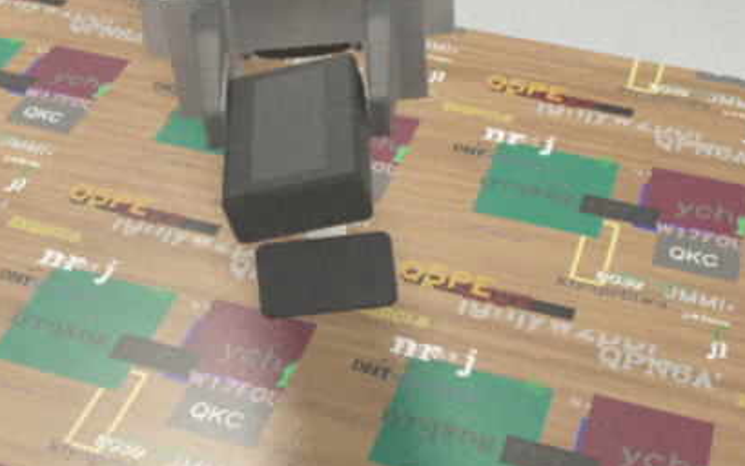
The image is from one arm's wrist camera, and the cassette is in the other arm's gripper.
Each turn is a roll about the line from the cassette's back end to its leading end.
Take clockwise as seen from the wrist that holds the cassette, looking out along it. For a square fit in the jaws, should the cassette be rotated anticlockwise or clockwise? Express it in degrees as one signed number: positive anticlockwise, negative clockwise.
10
